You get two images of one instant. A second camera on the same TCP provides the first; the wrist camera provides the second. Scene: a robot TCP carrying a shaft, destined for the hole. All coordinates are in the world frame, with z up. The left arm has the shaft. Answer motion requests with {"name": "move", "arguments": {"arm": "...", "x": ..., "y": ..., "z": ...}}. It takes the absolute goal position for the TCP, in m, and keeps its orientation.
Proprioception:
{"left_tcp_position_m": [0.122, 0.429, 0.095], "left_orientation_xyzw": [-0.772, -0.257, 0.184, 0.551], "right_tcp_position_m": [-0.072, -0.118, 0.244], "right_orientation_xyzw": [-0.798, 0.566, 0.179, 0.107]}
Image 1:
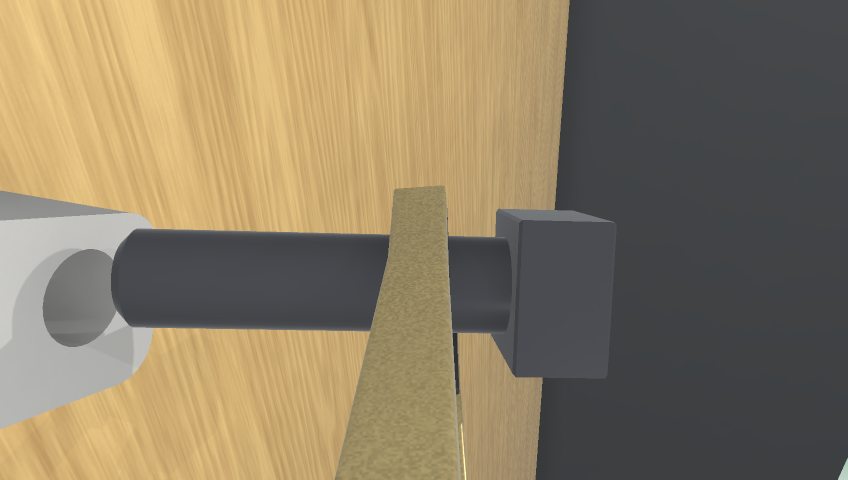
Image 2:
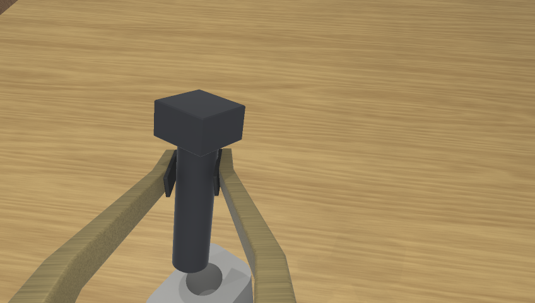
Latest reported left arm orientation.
[-0.772, -0.257, 0.184, 0.551]
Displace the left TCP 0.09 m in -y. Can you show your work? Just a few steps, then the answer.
Now at [0.122, 0.429, 0.095]
Move by [0.000, -0.090, 0.000]
x: 0.122 + 0.000 = 0.122
y: 0.429 - 0.090 = 0.339
z: 0.095 + 0.000 = 0.095
Answer: {"name": "move", "arguments": {"arm": "left", "x": 0.122, "y": 0.339, "z": 0.095}}
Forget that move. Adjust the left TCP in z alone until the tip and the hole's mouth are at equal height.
{"name": "move", "arguments": {"arm": "left", "x": 0.122, "y": 0.429, "z": 0.084}}
